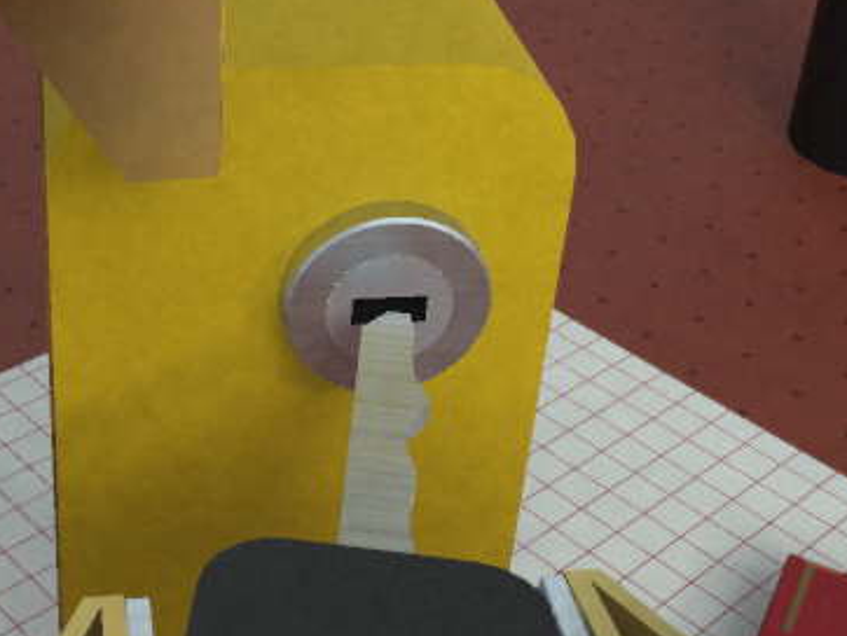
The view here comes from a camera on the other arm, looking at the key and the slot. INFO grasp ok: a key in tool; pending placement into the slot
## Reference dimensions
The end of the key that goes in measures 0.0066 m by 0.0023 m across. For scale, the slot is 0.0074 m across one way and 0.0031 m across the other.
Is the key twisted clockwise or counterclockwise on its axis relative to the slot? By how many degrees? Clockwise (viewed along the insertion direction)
clockwise, 1°

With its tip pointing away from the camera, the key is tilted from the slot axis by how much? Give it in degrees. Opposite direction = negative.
5

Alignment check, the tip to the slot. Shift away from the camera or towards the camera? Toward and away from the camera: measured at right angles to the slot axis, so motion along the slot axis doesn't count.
away

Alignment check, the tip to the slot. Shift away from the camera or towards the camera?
away

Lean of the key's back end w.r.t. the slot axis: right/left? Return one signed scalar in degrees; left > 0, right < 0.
13
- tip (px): [397, 322]
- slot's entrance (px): [389, 310]
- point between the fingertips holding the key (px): [342, 620]
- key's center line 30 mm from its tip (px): [381, 539]
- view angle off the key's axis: 34°
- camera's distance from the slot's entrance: 15.3 cm
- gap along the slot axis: 0.4 cm
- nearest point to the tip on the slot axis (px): [397, 334]
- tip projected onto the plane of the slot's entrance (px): [389, 298]
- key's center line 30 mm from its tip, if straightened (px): [477, 543]
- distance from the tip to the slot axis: 0.1 cm
